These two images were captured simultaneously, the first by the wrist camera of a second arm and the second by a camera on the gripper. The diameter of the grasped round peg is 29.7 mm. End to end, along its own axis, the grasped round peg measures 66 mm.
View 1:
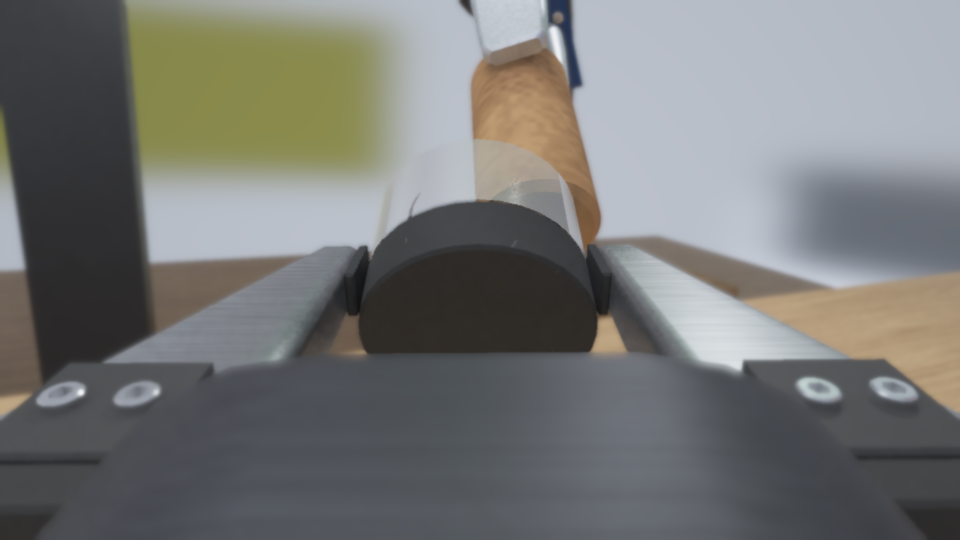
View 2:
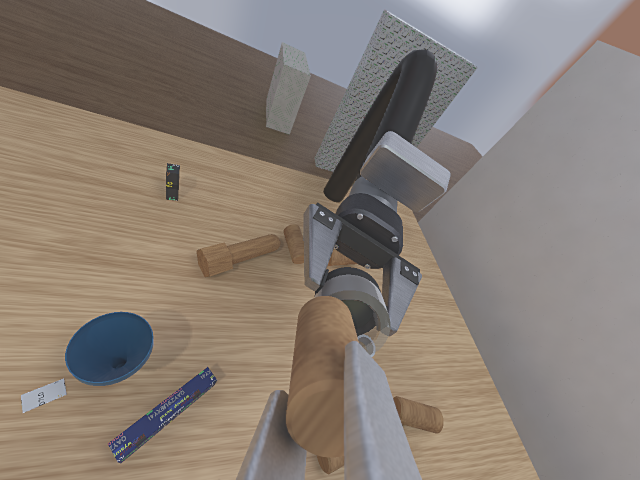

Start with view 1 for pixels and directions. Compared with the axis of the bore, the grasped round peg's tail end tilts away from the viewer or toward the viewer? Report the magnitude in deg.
6° toward
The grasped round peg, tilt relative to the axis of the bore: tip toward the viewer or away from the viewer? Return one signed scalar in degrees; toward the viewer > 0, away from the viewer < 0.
-6
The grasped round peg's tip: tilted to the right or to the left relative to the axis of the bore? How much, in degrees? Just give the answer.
1° right
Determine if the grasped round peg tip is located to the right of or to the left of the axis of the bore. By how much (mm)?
14.4 mm right
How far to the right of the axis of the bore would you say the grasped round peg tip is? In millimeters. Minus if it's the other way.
+14.4
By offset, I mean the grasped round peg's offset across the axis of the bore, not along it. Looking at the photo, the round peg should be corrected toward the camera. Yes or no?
Yes
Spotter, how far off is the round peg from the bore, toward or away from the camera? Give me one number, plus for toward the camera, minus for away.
-4.7 mm
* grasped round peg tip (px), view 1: (540, 233)
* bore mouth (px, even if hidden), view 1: (477, 225)
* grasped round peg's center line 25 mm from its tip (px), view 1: (530, 166)
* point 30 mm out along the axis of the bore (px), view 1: (477, 156)
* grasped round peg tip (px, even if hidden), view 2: (324, 319)
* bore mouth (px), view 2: (349, 326)
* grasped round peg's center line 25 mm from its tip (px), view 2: (326, 346)
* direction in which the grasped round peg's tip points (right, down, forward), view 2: [-0.02, -0.21, 0.98]
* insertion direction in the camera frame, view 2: [0.06, -0.28, 0.96]
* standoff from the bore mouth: 1.5 mm
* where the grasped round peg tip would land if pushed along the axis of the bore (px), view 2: (324, 317)
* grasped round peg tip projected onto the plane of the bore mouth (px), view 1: (540, 237)
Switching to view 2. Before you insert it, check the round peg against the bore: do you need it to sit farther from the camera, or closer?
Farther
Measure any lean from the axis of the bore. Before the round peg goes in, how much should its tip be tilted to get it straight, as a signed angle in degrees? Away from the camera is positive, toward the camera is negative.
-4°
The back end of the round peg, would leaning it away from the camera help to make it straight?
Yes
